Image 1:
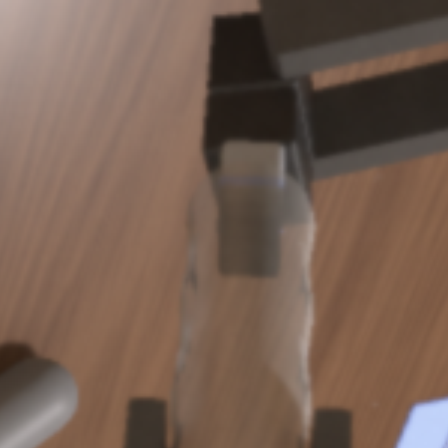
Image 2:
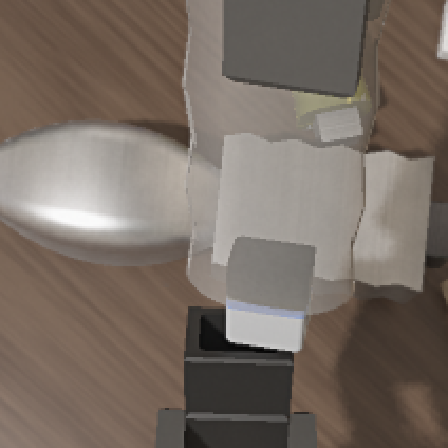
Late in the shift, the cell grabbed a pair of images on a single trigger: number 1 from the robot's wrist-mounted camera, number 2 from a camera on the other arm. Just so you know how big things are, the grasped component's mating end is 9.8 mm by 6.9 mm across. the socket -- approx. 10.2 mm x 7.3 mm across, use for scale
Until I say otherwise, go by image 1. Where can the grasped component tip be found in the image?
(253, 172)

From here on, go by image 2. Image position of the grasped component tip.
(267, 330)

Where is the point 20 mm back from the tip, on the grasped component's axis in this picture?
(275, 193)

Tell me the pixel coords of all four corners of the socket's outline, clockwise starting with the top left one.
(200, 313), (279, 316), (280, 353), (198, 350)

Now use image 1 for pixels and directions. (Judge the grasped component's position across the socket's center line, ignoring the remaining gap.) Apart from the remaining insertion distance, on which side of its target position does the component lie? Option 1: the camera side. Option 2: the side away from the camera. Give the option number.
1

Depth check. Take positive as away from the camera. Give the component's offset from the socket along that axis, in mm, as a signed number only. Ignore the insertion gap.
-3.5

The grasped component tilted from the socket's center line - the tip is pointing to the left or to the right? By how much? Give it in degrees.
0°

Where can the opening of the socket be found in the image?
(258, 190)

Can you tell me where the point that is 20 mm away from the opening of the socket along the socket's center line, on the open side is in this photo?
(251, 326)

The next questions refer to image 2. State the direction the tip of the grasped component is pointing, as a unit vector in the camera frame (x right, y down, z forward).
[-0.06, 0.69, 0.73]

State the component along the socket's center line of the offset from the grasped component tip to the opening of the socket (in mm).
0.6 mm

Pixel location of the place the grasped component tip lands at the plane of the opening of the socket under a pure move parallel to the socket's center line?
(267, 334)

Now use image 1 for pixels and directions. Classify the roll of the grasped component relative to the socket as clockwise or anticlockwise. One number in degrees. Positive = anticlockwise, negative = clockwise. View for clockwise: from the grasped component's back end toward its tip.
-10

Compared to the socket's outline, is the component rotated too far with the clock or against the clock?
with

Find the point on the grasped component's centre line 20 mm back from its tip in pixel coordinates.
(245, 310)

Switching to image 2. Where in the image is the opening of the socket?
(239, 332)

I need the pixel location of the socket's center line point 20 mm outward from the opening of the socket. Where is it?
(243, 196)

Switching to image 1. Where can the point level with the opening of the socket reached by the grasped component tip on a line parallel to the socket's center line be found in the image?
(253, 168)

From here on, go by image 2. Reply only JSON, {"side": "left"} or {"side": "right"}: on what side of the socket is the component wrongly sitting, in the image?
{"side": "right"}
